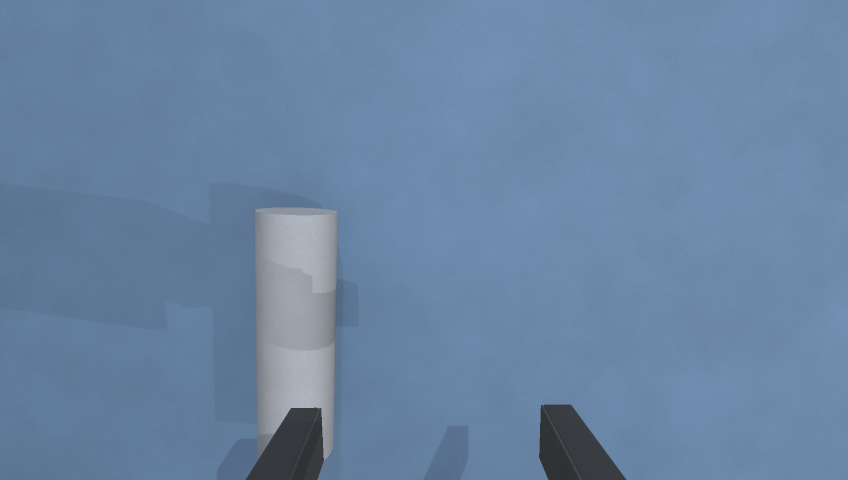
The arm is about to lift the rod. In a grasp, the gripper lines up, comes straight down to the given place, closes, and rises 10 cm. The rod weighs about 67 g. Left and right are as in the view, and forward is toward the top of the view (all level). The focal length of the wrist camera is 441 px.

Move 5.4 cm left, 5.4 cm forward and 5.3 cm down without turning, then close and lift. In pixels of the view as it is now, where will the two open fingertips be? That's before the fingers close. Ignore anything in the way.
(207, 223) and (368, 221)

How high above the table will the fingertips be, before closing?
1.8 cm

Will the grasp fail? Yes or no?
No
